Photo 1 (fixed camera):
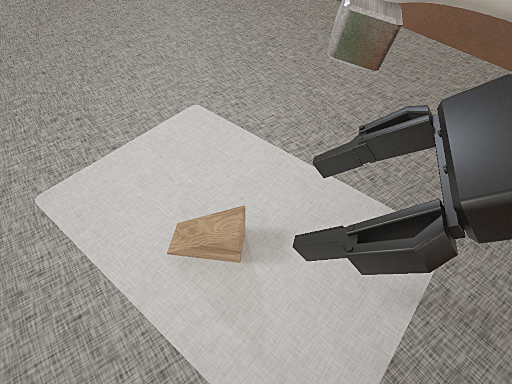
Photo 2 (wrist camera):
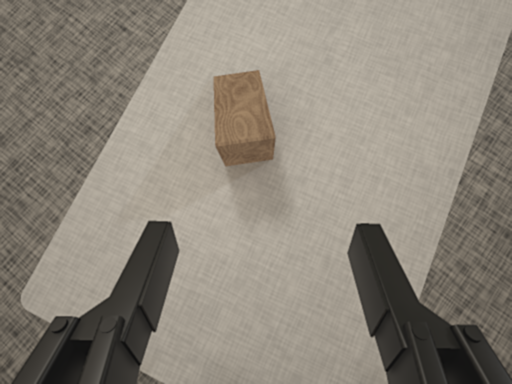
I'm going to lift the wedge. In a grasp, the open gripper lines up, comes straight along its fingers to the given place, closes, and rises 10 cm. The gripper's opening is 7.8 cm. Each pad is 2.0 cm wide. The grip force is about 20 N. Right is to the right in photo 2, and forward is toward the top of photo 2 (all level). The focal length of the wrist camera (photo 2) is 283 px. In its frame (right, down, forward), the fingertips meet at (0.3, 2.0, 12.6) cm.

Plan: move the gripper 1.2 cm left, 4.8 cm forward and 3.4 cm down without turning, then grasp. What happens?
The fingers miss it, and close on air.

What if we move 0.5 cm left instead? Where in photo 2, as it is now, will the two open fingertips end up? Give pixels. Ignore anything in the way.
(165, 235) and (340, 238)

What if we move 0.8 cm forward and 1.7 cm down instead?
(186, 222) and (340, 223)

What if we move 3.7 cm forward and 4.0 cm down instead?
(198, 177) and (327, 178)
